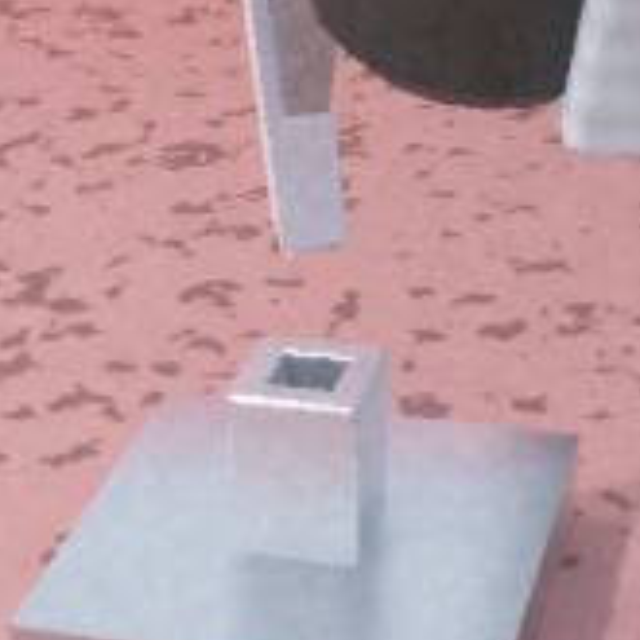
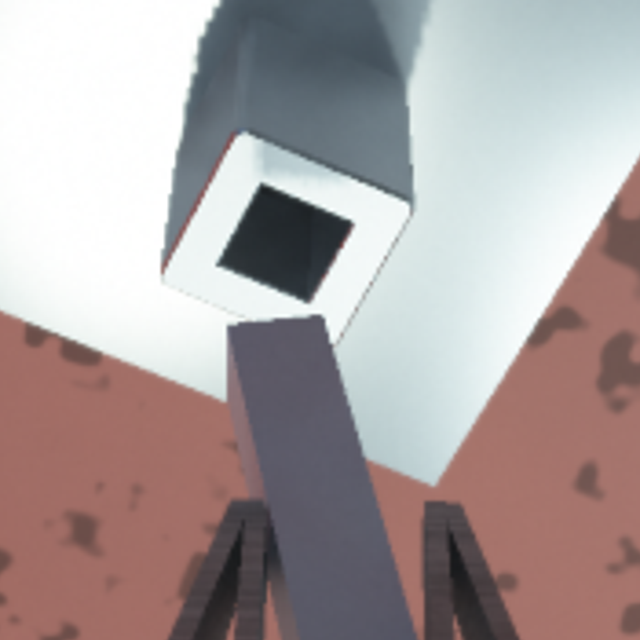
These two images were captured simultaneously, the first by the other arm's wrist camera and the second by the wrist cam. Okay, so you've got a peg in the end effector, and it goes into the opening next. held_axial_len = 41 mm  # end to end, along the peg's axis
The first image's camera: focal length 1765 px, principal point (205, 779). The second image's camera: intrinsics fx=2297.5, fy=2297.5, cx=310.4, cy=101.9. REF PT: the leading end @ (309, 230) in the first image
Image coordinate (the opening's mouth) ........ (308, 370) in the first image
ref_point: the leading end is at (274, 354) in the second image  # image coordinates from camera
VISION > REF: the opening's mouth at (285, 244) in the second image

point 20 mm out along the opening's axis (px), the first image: (305, 219)
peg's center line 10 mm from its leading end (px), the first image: (300, 157)
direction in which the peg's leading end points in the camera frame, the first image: [0.15, 0.60, 0.78]
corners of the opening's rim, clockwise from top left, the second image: (261, 184), (353, 223), (309, 302), (218, 264)
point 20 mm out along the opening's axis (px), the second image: (280, 372)
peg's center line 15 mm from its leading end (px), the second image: (307, 484)
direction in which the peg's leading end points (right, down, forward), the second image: [-0.18, -0.54, 0.82]
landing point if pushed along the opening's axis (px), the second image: (279, 238)
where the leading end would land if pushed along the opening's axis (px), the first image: (311, 368)
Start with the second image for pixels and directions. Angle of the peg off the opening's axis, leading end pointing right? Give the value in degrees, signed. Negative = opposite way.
-11
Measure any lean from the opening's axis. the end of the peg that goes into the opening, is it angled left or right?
left
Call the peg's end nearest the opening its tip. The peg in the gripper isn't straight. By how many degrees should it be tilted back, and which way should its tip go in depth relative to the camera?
7°, tip away from the camera
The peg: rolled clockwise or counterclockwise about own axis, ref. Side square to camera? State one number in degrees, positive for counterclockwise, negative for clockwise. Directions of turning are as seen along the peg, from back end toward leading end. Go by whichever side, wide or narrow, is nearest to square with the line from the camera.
-11
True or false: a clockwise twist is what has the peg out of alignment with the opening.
False
